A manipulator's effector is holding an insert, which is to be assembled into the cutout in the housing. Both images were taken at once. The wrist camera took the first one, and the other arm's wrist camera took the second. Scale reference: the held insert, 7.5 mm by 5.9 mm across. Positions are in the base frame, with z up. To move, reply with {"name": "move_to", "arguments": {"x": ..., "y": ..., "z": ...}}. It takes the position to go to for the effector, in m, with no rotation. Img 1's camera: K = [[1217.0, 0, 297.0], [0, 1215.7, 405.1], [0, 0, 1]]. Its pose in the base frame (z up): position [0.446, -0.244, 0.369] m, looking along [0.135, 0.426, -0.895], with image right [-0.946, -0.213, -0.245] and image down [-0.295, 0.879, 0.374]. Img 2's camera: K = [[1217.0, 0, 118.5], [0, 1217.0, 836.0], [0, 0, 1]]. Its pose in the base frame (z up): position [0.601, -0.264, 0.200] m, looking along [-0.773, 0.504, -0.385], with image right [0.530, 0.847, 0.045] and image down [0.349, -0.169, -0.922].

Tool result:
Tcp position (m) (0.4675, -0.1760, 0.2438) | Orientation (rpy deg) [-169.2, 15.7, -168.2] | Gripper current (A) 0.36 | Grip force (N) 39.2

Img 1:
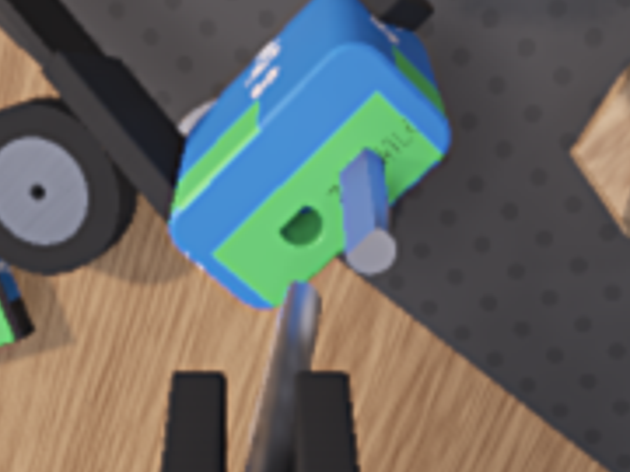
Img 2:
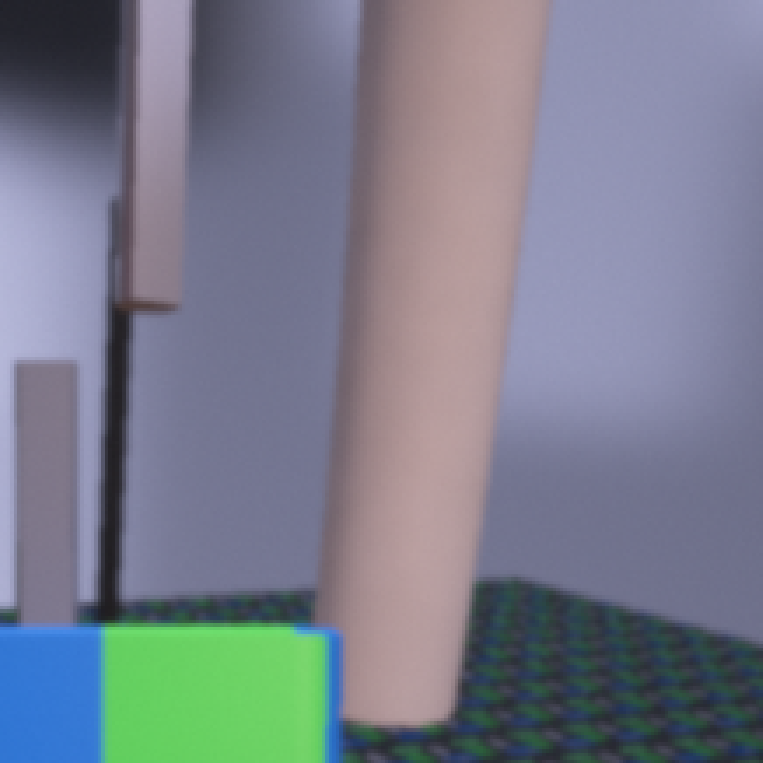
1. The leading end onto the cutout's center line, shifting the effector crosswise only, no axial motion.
{"name": "move_to", "arguments": {"x": 0.4660, "y": -0.1716, "z": 0.2428}}

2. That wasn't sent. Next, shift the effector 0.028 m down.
{"name": "move_to", "arguments": {"x": 0.4675, "y": -0.1760, "z": 0.2158}}
